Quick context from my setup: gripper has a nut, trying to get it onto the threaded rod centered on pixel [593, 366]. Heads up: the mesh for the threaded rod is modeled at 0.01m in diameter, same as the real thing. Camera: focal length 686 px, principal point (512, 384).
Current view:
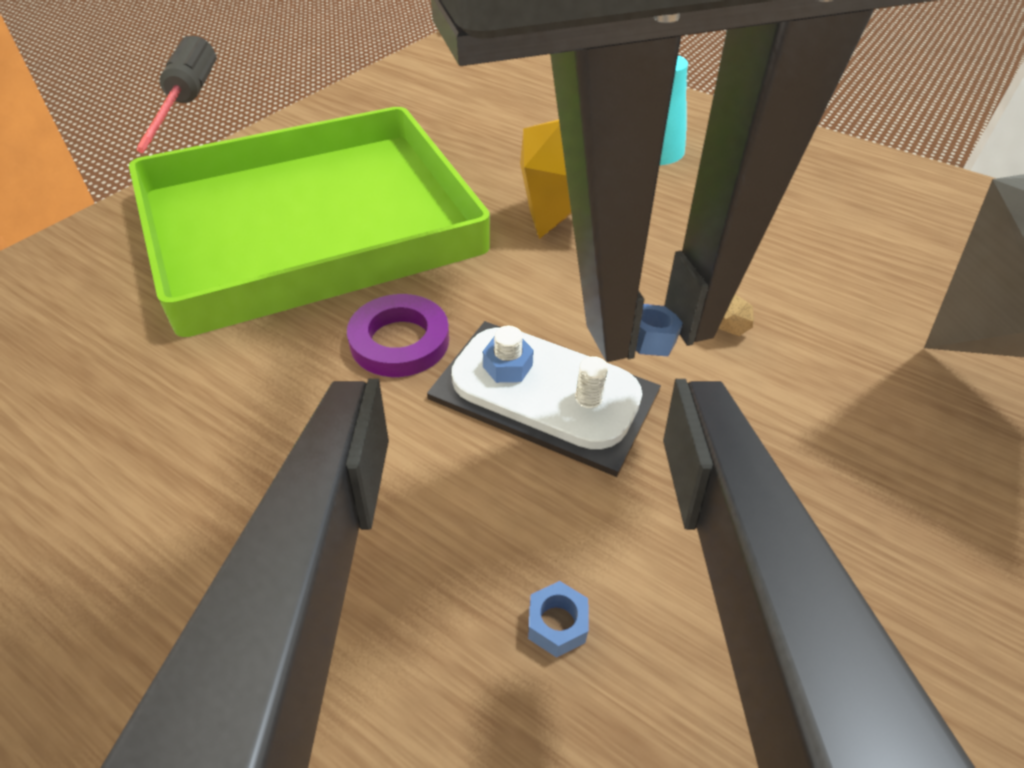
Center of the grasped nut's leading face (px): (647, 340)
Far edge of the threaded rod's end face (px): (596, 356)
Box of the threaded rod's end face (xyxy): [579, 356, 608, 376]
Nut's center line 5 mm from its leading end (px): (652, 327)
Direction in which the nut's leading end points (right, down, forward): [-0.14, 0.78, 0.61]
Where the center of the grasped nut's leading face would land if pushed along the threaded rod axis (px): (639, 375)

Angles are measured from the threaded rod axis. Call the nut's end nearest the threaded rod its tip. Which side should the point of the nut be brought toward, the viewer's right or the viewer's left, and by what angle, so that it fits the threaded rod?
The viewer's right, 5°

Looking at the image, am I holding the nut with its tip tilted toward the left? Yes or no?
Yes

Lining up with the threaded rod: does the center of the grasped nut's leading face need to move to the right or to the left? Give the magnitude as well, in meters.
0.0154 m left

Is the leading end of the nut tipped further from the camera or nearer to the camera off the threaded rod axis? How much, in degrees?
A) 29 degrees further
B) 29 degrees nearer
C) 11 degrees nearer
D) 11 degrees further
C
